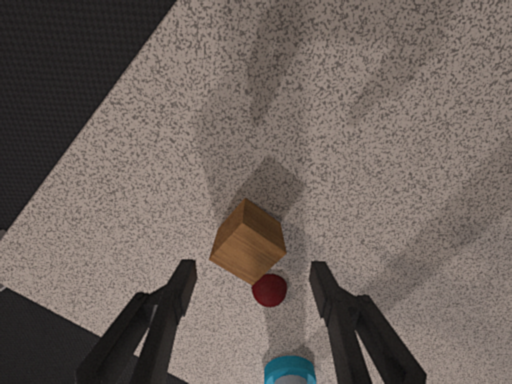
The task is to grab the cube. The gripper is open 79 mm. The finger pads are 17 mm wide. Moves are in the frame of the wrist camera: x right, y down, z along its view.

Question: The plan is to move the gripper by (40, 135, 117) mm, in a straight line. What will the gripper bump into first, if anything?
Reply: Nothing

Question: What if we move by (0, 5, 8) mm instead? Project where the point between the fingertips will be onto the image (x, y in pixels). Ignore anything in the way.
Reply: (253, 272)

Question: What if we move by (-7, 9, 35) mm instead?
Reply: (245, 265)

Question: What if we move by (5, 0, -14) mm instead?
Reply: (260, 277)

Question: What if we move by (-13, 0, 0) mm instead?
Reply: (235, 269)
